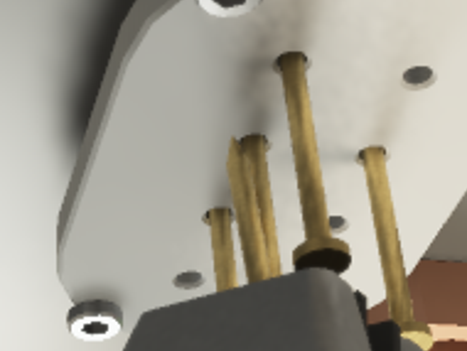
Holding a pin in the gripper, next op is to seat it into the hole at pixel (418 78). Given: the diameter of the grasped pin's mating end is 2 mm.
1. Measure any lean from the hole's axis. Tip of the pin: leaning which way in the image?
Left
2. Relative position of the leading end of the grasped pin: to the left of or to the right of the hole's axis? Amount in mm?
left, 16 mm
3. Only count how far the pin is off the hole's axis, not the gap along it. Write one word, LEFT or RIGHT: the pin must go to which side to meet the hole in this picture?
RIGHT
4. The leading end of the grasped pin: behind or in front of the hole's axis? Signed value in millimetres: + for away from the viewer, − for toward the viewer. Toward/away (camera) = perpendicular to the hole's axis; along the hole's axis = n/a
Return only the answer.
+2
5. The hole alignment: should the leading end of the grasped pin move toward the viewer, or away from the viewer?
toward
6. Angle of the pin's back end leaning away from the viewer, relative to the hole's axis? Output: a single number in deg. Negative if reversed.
-2
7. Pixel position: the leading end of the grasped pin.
(232, 137)
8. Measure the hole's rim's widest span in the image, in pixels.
30 px
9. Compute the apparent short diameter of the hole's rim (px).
18 px
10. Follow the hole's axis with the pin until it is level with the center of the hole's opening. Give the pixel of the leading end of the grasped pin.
(231, 124)
